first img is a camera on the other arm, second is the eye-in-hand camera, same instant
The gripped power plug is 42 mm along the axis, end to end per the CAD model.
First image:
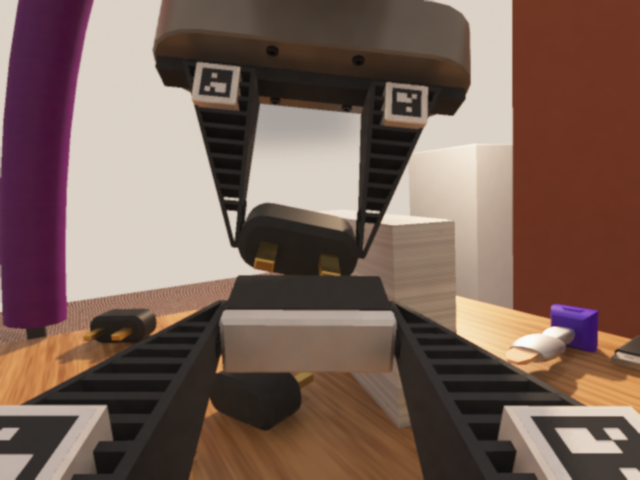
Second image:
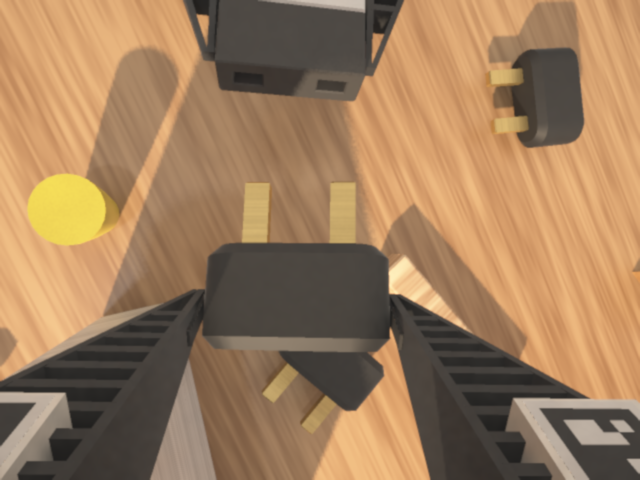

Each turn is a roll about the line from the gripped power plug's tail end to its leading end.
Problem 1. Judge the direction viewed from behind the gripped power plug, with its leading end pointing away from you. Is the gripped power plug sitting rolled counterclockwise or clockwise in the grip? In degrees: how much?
Counterclockwise, 7 degrees
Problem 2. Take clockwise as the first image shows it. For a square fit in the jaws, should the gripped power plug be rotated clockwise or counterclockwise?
Counterclockwise
